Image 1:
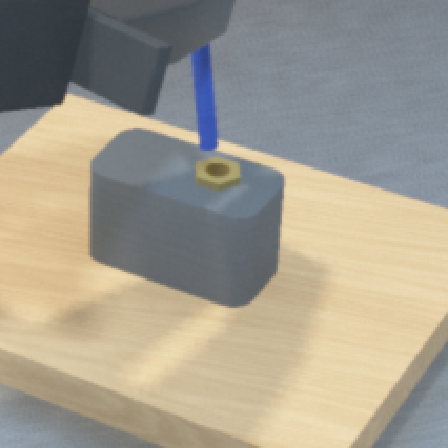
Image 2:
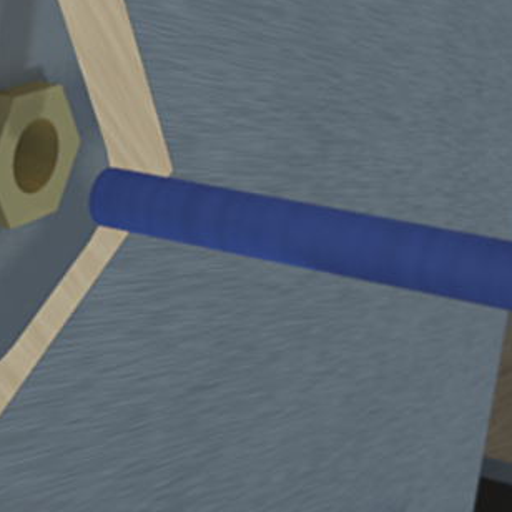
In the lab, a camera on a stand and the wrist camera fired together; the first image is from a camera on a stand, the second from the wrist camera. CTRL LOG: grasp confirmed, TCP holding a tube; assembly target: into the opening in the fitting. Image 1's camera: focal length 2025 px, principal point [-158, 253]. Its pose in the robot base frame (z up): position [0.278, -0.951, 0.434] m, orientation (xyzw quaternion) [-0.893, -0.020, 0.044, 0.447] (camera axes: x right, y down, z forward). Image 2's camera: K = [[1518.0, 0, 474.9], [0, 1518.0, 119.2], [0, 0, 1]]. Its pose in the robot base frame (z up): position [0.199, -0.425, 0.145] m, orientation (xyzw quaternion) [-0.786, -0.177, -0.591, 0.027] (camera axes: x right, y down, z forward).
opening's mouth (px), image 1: [217, 169]
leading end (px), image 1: [208, 145]
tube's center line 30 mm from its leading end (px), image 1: [201, 67]
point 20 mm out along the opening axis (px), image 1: [220, 118]
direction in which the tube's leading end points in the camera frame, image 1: [0.18, 0.79, 0.59]
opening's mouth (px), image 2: [36, 155]
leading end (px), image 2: [108, 196]
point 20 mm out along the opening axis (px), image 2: [205, 190]
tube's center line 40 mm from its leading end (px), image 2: [470, 267]
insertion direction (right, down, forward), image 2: [-0.94, -0.17, 0.30]
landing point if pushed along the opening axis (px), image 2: [7, 175]
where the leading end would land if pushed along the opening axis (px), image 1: [207, 175]
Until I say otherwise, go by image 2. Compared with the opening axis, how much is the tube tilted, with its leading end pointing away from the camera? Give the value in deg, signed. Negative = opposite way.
7
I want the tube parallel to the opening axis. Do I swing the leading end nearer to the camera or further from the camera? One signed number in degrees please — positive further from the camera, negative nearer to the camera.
-7
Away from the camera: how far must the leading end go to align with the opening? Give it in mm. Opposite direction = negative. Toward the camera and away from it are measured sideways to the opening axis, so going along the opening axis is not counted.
4.2
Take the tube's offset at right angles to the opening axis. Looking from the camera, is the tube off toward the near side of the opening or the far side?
Near side
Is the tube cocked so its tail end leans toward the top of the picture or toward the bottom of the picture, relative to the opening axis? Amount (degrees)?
up, 1°
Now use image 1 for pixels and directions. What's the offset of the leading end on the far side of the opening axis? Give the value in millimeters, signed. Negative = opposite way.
-3.6
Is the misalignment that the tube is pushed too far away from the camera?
No
